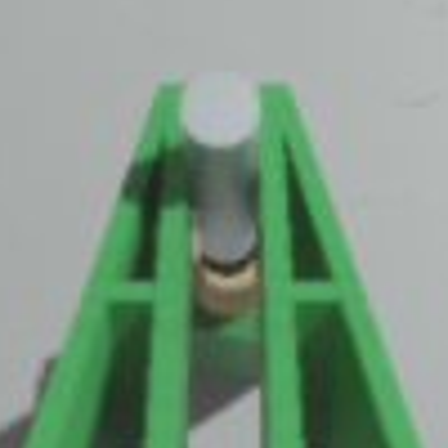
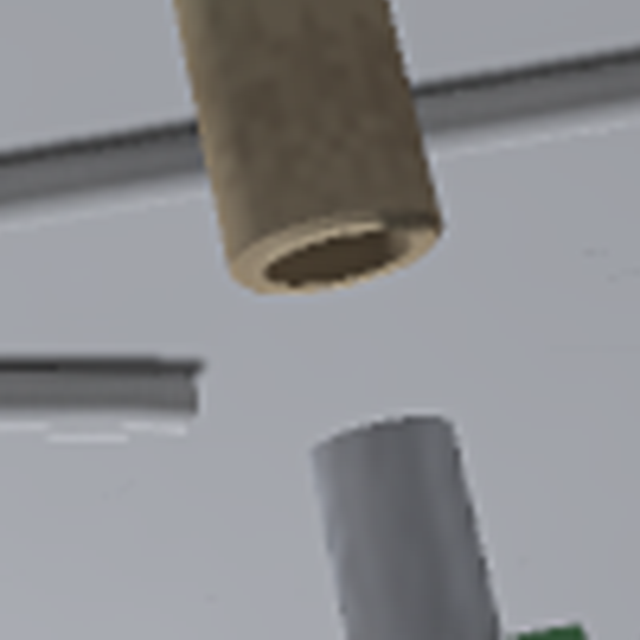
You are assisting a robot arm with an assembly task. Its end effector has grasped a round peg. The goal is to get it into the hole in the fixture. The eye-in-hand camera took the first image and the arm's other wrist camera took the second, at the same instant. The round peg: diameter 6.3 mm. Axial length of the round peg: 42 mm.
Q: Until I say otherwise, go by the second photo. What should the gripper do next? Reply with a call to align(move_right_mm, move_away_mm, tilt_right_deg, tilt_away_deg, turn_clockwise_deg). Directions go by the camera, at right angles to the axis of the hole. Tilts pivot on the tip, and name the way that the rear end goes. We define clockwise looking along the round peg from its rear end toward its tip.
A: align(0.0, 0.1, 0, 0, 0)
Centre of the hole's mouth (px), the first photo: (227, 249)
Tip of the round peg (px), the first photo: (226, 234)
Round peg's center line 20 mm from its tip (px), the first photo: (223, 183)
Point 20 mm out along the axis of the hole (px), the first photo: (224, 203)
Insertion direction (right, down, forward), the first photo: [0.02, 0.40, 0.91]
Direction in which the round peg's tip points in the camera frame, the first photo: [0.01, 0.40, 0.91]
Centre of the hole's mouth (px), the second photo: (338, 259)
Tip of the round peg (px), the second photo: (380, 441)
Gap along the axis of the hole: 7.7 mm
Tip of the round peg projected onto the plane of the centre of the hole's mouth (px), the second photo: (339, 258)
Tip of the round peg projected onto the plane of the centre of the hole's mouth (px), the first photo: (227, 250)
